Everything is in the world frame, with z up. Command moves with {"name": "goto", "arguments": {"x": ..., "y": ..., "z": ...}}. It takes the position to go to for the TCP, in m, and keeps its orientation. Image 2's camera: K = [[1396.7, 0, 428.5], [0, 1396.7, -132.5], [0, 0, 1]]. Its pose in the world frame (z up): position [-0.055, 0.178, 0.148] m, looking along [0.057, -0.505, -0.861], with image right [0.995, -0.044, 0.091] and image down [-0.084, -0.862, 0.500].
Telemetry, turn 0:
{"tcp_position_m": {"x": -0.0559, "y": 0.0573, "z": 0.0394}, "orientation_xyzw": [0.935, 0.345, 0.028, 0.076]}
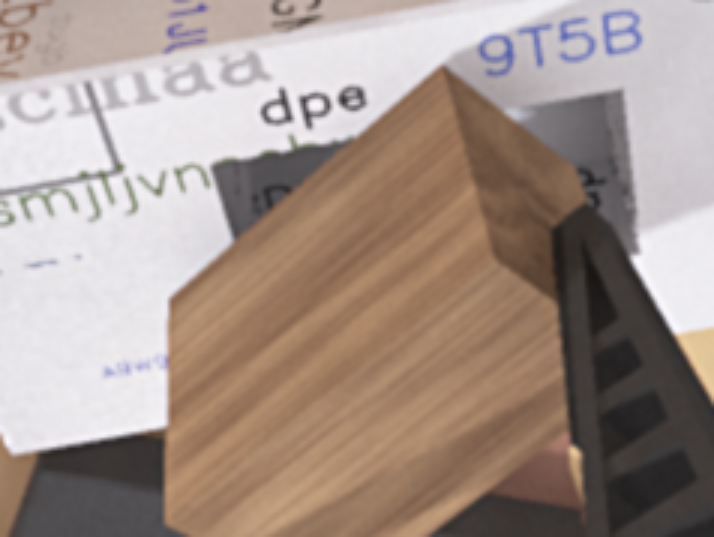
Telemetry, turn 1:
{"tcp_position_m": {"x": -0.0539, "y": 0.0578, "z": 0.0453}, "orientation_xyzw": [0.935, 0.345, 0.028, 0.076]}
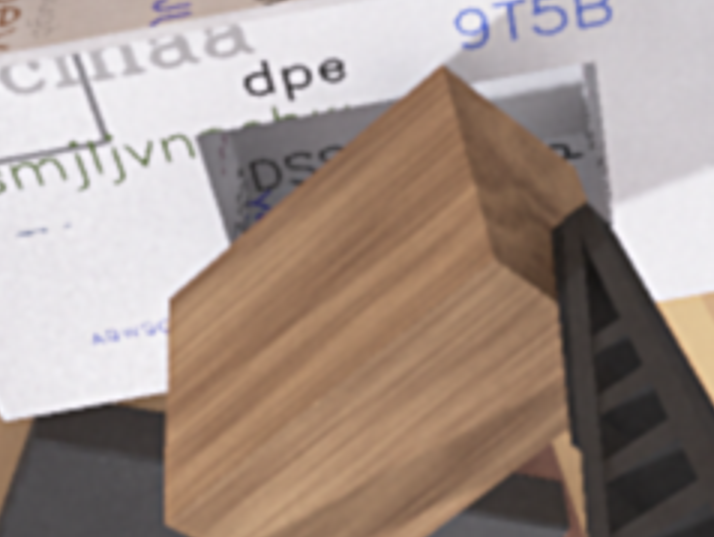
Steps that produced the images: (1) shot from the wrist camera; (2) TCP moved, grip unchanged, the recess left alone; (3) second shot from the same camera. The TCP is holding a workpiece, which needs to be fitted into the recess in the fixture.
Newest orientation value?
[0.935, 0.345, 0.028, 0.076]
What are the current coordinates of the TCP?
{"x": -0.0539, "y": 0.0578, "z": 0.0453}
